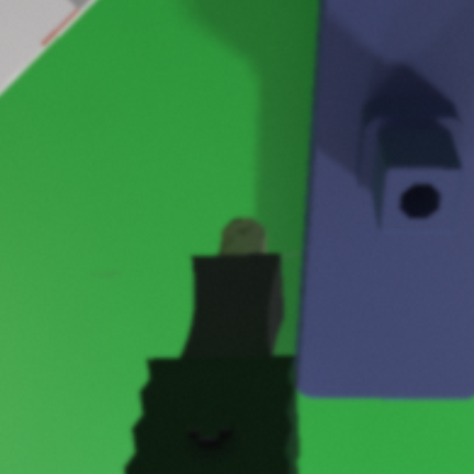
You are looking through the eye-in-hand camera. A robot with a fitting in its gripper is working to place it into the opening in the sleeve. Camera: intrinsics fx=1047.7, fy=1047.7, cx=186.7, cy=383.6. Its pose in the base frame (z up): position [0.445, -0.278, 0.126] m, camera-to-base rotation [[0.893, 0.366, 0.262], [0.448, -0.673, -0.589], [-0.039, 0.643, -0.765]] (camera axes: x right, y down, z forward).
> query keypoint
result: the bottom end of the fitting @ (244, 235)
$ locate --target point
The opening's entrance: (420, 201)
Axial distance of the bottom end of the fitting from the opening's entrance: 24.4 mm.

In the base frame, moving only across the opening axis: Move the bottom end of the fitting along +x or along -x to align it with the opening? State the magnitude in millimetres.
28.9 mm +x

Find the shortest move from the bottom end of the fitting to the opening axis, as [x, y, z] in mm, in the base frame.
[28.9, 5.2, 0.0]

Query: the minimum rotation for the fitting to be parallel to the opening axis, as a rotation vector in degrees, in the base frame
[-2, 3, 0]

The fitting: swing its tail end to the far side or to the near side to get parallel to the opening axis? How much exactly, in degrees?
0°

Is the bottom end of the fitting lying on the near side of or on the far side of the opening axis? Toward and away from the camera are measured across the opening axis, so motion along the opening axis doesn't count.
Near side

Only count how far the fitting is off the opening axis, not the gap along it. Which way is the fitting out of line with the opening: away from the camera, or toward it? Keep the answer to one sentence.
It is out of line toward the camera.

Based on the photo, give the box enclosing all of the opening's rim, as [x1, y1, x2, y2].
[399, 183, 441, 219]

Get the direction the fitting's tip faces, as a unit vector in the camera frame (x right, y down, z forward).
[0.10, -0.65, 0.75]

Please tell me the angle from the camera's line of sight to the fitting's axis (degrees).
33

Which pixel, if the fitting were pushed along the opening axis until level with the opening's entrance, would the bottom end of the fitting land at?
(243, 150)

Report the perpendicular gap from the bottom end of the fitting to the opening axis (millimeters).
29.4
